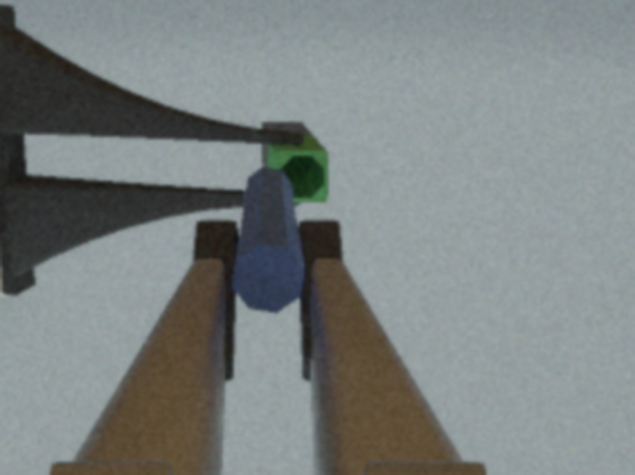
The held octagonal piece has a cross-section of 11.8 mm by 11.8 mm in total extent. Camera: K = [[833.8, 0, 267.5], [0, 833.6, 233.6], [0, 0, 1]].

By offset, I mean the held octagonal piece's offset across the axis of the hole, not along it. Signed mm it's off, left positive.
10 mm
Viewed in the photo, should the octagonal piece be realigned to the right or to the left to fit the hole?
Right
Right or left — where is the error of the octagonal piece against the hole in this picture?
Left
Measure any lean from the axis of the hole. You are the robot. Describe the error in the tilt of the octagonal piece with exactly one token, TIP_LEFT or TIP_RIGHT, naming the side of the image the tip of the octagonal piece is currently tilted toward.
TIP_RIGHT
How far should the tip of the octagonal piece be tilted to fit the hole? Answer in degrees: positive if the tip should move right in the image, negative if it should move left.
-4°
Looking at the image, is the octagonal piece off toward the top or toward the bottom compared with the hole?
It's off toward the bottom of the image.
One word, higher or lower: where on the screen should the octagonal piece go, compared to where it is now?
higher
